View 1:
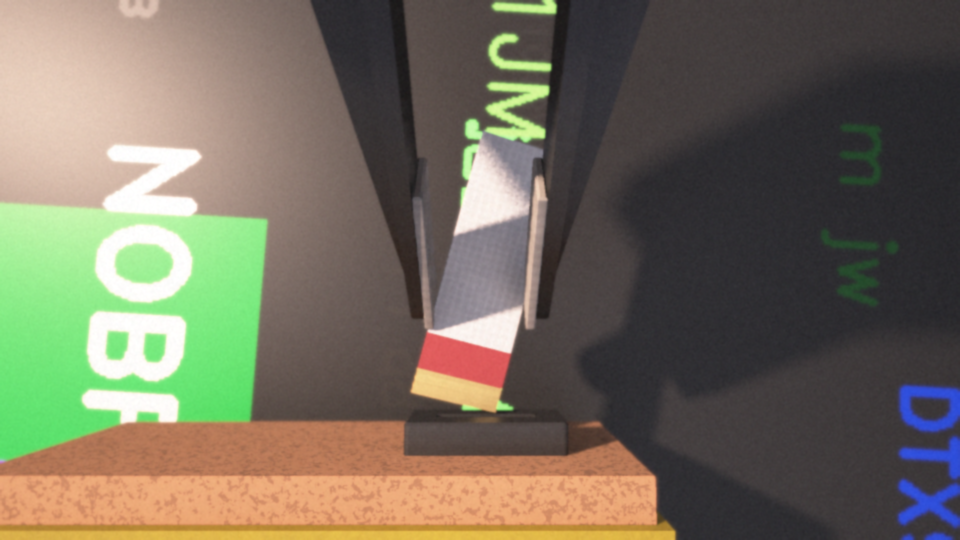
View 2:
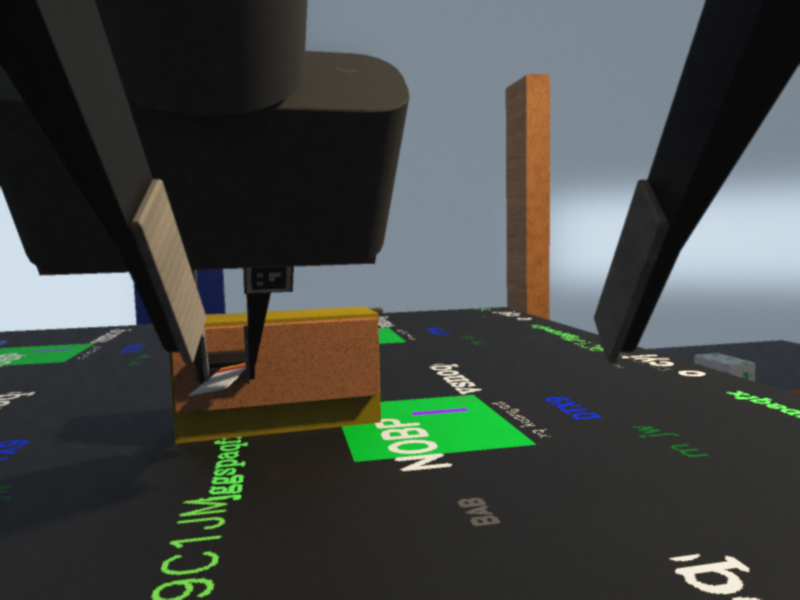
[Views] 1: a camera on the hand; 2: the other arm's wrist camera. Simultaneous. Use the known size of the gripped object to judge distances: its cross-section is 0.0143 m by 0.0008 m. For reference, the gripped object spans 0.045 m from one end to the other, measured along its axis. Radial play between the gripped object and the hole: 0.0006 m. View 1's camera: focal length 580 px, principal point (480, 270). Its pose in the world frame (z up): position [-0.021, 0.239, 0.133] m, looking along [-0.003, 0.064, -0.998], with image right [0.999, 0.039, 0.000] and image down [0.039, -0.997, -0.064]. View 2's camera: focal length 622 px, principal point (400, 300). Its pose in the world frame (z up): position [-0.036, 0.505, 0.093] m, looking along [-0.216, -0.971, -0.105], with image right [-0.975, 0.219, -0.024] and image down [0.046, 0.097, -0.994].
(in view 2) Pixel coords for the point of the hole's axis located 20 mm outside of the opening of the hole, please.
(225, 375)
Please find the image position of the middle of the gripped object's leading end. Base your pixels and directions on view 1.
(453, 402)
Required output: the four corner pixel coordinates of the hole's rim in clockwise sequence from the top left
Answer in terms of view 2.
(207, 364), (243, 362), (243, 366), (207, 369)
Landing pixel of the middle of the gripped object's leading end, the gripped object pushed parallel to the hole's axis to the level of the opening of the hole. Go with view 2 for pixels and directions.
(237, 364)
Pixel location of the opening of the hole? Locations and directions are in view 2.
(225, 365)
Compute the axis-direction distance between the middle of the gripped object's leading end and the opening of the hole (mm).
2.2 mm
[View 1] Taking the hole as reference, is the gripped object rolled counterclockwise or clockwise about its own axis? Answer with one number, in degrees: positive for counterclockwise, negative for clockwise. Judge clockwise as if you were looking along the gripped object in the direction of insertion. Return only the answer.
11
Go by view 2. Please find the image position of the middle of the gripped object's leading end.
(237, 365)
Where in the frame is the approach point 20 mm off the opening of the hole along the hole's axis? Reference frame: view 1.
(485, 293)
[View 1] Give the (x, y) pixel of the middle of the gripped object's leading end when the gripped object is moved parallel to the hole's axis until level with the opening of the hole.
(453, 415)
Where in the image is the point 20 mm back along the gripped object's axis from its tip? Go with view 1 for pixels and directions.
(485, 283)
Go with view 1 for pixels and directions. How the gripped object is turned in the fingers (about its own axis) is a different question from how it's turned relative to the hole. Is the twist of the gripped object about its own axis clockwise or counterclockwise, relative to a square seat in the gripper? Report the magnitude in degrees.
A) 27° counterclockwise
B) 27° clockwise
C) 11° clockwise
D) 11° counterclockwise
D
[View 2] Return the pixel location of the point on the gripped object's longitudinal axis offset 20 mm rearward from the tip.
(225, 376)
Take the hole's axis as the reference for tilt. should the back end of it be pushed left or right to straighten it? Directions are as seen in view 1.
left
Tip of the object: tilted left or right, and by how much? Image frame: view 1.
Left by 15°
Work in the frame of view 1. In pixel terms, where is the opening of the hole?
(485, 415)
